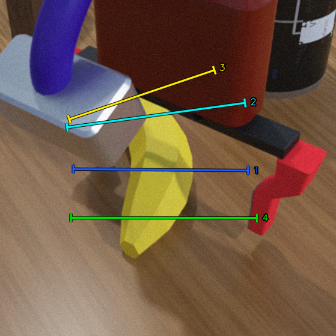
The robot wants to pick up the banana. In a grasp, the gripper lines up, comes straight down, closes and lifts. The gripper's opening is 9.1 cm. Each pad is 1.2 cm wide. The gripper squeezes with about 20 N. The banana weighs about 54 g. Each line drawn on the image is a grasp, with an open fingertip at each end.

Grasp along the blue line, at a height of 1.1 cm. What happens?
It's held firmly, and lifts cleanly.
